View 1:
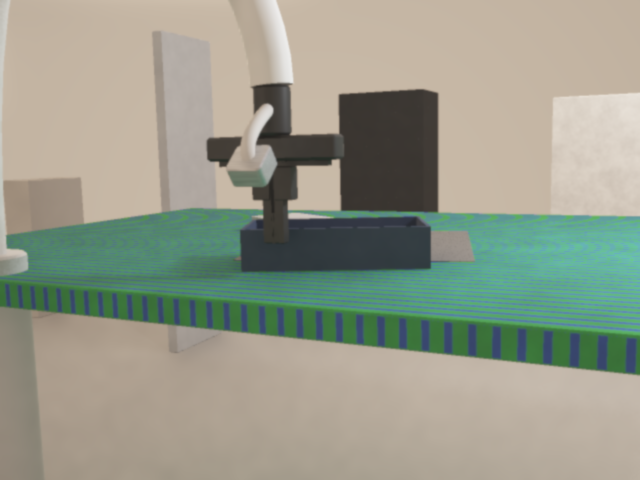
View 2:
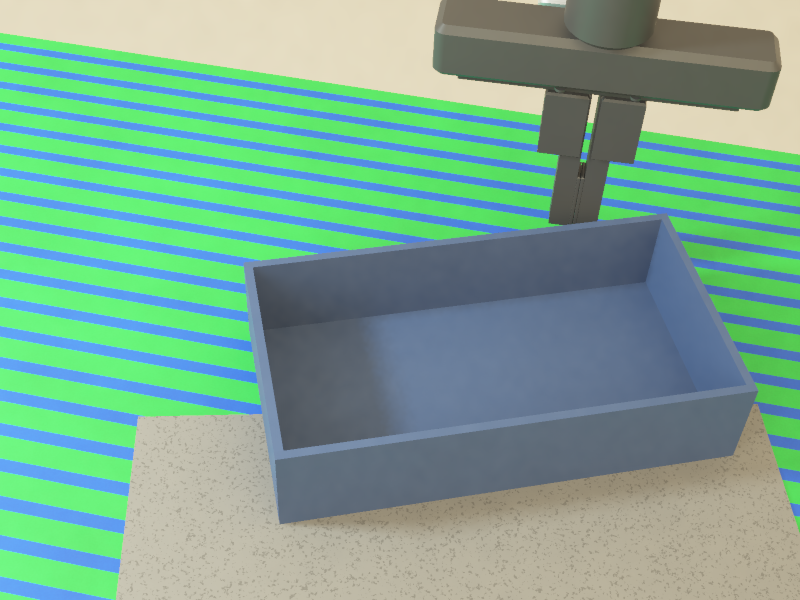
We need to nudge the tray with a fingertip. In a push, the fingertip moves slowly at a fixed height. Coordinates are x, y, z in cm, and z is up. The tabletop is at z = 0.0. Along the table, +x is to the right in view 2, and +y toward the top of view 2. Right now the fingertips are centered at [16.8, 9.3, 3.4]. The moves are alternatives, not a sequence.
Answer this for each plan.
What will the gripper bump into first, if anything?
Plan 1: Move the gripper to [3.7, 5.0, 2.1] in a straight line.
The tray
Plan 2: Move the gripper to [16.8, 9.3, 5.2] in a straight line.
Nothing
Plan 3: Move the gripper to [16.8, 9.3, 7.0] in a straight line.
Nothing
